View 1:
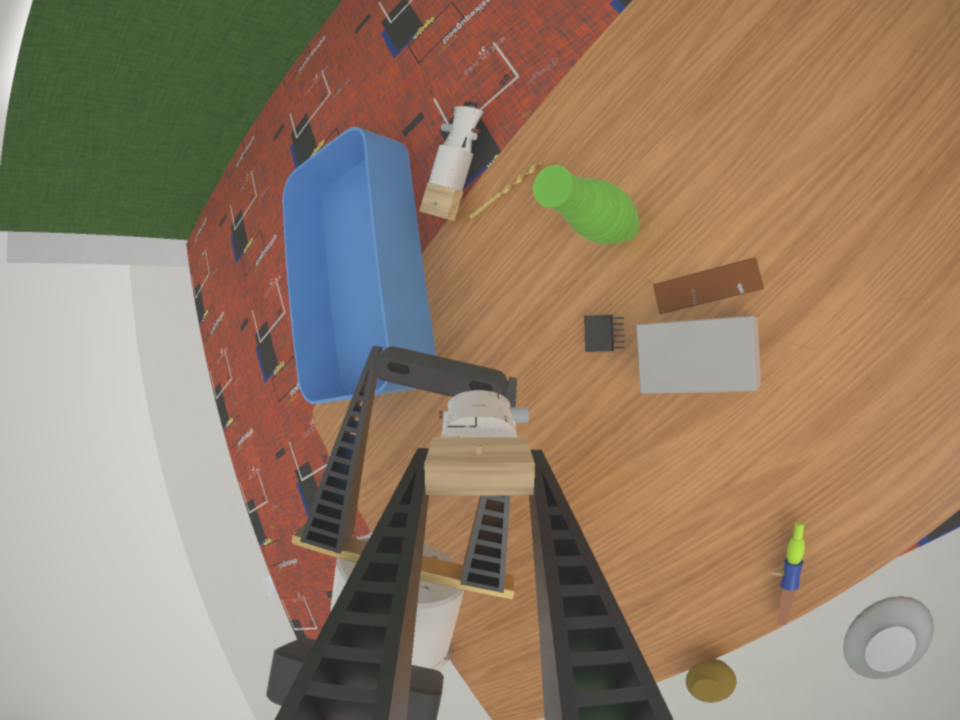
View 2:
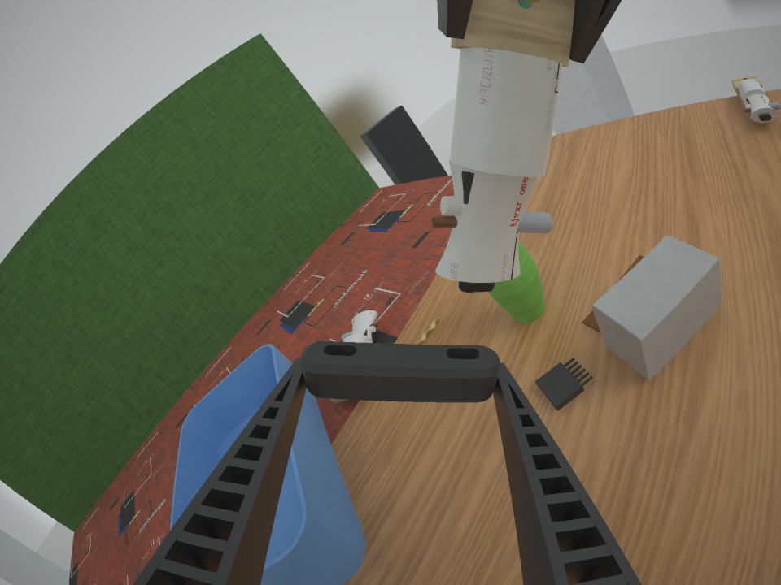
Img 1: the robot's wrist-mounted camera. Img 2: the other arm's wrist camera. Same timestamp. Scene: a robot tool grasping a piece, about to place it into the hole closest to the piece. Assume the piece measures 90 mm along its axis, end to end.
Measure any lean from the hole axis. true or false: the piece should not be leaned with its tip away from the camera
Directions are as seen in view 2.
false

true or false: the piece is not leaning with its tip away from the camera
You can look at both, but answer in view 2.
true
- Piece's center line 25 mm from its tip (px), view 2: (490, 210)

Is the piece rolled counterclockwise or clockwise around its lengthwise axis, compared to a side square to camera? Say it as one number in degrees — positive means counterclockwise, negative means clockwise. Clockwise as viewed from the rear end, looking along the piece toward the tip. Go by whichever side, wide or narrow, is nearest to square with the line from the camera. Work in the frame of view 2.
26.1
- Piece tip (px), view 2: (476, 288)

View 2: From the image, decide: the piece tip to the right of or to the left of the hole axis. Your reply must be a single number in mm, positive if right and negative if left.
0.4
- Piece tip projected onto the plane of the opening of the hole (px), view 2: (465, 350)

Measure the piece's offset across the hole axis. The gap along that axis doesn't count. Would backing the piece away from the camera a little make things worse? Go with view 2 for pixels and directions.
Yes

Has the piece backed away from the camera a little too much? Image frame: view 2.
Yes
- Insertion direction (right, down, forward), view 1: [0.07, -0.25, 0.97]
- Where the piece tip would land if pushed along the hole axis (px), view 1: (482, 384)
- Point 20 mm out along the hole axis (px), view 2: (471, 309)
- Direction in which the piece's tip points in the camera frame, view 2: [-0.06, 0.85, 0.52]

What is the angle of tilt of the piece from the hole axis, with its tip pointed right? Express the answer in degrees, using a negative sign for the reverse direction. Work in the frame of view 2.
-1.3
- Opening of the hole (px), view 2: (463, 353)
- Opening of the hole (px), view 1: (480, 387)

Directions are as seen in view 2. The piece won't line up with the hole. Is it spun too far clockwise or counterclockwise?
It's spun 12.2° too far counterclockwise.

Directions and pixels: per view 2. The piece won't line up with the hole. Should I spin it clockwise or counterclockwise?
Spin it 12.2° clockwise.
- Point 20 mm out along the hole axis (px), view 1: (477, 400)
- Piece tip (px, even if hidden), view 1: (478, 402)
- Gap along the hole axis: 27.1 mm
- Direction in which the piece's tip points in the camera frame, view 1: [-0.01, -0.14, 0.99]

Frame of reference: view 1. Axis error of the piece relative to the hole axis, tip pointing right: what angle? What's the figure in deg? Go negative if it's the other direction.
-3.0

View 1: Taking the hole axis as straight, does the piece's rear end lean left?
No
